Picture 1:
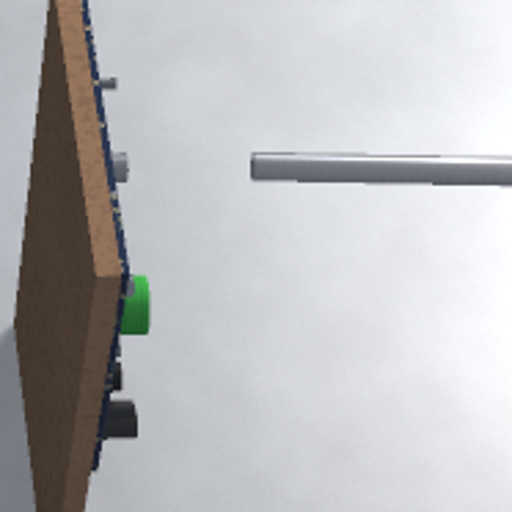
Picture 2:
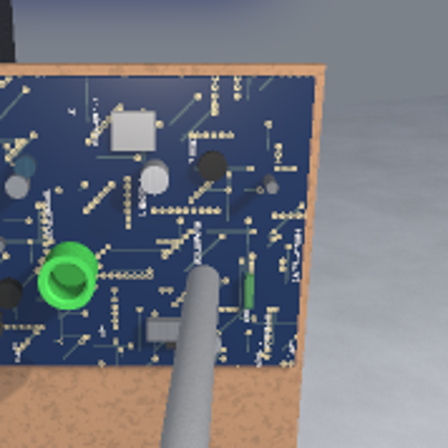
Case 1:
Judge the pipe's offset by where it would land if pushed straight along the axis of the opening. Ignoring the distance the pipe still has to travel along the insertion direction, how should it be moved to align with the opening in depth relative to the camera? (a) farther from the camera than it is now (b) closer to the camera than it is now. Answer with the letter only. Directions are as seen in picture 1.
b
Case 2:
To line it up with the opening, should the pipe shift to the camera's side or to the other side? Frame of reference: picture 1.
the camera's side
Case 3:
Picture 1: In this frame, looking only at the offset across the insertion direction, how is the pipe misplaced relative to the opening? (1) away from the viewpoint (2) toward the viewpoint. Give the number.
1
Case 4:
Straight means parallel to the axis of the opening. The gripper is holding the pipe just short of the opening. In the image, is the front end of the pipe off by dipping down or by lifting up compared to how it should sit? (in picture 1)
up
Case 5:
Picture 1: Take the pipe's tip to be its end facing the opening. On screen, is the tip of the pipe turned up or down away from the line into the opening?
up
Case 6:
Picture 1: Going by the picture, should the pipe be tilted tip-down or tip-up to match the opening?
tip-down
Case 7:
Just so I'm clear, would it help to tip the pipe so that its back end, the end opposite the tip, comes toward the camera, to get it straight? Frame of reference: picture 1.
No
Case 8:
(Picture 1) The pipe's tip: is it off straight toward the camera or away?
Away, by 3°.
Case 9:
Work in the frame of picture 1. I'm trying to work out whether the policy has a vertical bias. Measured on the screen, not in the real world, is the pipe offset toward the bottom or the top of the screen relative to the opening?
Top
